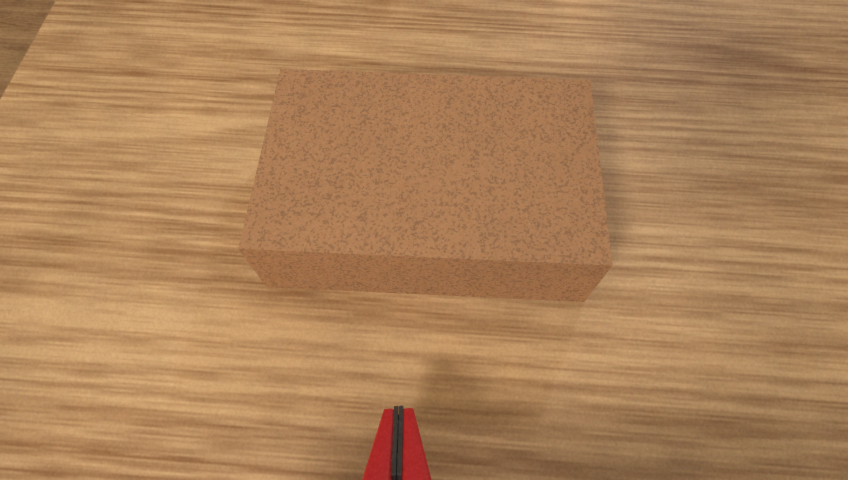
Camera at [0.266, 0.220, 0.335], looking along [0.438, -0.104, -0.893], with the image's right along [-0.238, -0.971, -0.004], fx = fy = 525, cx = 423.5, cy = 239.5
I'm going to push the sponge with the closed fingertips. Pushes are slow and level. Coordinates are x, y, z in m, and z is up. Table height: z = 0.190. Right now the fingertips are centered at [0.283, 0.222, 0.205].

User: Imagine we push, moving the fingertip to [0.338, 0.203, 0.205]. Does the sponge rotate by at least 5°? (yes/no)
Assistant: no

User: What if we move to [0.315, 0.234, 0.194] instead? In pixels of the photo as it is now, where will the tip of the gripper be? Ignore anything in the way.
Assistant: [333, 327]

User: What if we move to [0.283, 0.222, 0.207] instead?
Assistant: [399, 426]
